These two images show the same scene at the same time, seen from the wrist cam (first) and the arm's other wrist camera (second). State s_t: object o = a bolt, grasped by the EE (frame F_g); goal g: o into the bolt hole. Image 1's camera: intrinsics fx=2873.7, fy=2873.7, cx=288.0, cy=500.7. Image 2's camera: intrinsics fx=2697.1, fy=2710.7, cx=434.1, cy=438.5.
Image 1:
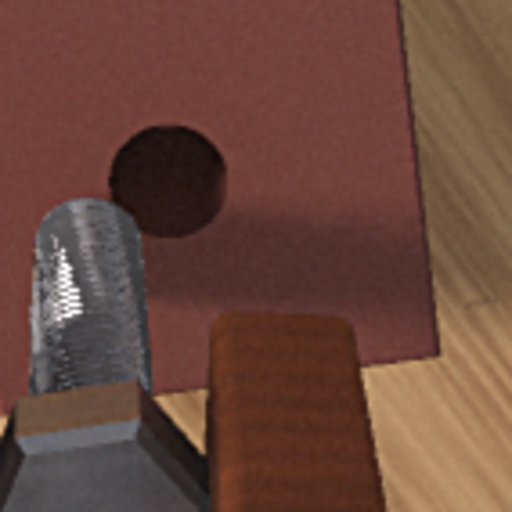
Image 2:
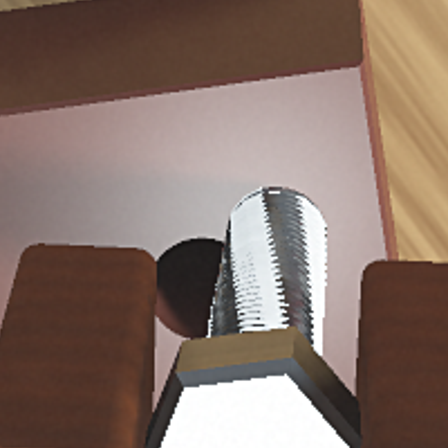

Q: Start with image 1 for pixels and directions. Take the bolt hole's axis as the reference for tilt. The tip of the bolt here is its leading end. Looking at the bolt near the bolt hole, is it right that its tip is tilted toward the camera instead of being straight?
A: Yes

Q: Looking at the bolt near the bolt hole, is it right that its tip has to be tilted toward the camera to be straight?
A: No

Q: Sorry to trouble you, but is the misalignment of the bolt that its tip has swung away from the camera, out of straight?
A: No

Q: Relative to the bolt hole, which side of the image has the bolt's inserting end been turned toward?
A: Left

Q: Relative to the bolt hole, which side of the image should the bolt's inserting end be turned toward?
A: Right

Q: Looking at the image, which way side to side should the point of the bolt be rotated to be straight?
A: Right

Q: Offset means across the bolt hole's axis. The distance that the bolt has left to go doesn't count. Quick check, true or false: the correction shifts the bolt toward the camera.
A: True

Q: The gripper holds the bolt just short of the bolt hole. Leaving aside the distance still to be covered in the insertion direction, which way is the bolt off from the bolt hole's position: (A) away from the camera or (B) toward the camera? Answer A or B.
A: A

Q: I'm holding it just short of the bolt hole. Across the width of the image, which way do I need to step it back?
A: To the right.
